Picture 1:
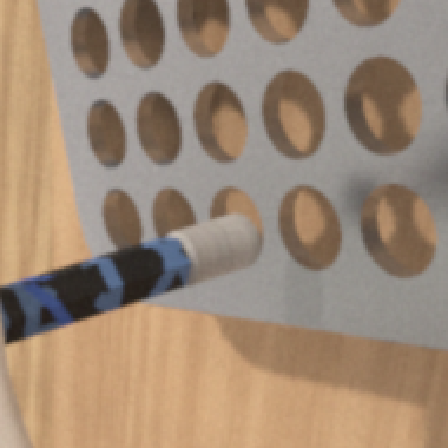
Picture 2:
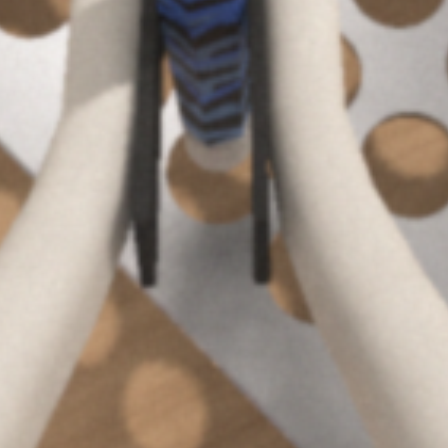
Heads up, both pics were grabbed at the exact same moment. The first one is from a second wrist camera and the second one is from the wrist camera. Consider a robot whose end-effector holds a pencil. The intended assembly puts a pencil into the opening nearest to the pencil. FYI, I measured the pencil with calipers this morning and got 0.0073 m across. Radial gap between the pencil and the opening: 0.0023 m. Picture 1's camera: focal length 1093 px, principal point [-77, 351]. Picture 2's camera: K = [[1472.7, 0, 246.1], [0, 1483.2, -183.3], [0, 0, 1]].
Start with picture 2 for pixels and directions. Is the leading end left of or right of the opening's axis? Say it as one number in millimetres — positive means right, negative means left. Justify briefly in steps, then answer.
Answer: Leading end at [219, 138], opening at [218, 170]
Gap along the axis ≈ 9.7 mm
Pushed straight in, it lands at [221, 159]
Its miss has a component of 3.0 px right
Scale that way ≈ 8.98 px/mm
Offset = 3.0 / 8.98 = 0.3 mm
Answer: 0.3
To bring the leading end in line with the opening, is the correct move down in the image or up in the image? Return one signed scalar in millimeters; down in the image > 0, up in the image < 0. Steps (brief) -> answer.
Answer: Leading end at [219, 138], opening at [218, 170]
Gap along the axis ≈ 9.7 mm
Pushed straight in, it lands at [221, 159]
Its miss has a component of 11.1 px up in the image
Scale that way ≈ 9.09 px/mm
Offset = 11.1 / 9.09 = 1.2 mm
Answer: 1.2
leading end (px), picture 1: [246, 238]
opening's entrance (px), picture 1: [308, 228]
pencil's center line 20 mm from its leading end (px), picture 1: [119, 278]
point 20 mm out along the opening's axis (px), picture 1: [187, 267]
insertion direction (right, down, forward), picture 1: [0.90, -0.28, 0.34]
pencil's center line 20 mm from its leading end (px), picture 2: [213, 89]
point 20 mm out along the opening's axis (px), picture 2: [213, 126]
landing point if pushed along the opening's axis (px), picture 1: [304, 220]
